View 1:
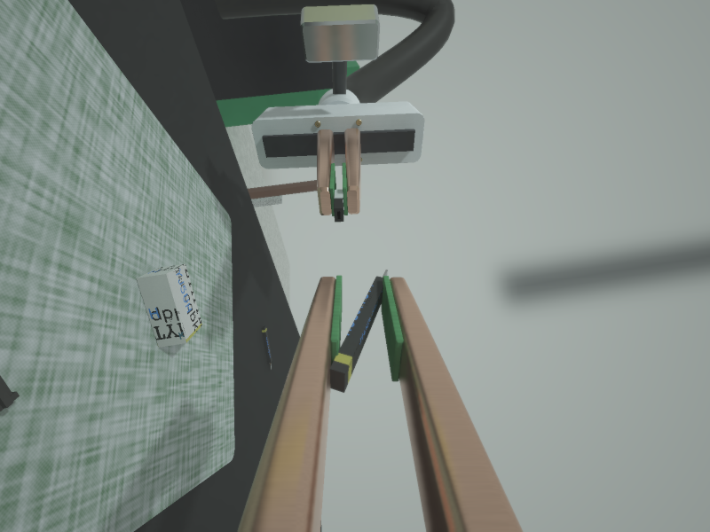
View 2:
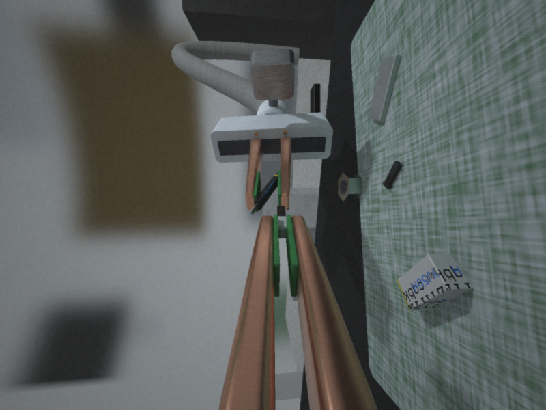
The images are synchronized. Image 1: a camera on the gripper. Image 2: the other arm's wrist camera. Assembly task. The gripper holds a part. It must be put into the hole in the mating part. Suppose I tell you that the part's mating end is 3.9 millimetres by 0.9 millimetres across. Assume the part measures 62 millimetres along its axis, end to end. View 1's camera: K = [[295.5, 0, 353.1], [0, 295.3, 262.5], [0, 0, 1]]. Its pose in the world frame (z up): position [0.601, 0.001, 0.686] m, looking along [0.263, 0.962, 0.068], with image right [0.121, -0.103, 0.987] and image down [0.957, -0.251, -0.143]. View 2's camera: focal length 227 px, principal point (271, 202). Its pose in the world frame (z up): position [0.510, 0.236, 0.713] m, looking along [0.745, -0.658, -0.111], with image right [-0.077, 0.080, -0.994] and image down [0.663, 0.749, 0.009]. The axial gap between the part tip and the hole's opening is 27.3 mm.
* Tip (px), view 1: (386, 273)
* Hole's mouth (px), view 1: (338, 215)
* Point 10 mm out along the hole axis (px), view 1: (338, 225)
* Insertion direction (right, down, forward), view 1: [-0.04, -0.61, 0.79]
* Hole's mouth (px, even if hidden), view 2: (280, 211)
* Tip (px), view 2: (251, 213)
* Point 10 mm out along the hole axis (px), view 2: (280, 204)
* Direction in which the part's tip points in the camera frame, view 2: [-0.35, 0.52, -0.78]
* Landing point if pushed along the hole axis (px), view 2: (247, 233)
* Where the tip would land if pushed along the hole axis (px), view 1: (380, 240)

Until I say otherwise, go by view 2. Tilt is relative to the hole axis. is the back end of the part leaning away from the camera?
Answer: no

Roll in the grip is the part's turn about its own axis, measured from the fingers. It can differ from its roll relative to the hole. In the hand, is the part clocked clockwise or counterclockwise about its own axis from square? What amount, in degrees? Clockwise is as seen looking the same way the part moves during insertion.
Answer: Hard to tell from this view: somewhere between 29° clockwise and 5° counterclockwise. A closer look or another angle would help.

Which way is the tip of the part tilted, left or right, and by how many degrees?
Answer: Left, 20 degrees

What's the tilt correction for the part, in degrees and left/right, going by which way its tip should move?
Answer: 20° right

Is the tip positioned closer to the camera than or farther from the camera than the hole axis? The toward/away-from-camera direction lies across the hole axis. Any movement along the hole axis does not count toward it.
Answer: Farther

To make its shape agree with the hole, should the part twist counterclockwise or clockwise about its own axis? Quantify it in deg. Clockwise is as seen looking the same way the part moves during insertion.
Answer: Hard to tell from this view: somewhere between 1° clockwise and 33° counterclockwise. A closer look or another angle would help.

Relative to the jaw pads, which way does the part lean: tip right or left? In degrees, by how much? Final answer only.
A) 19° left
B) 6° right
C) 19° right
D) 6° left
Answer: A

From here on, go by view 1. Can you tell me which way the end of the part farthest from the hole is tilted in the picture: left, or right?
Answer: Left

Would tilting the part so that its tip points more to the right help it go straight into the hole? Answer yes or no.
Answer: no

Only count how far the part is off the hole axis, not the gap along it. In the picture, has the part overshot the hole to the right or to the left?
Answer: It has overshot to the right.

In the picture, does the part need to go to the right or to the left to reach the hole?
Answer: It needs to go to the left.
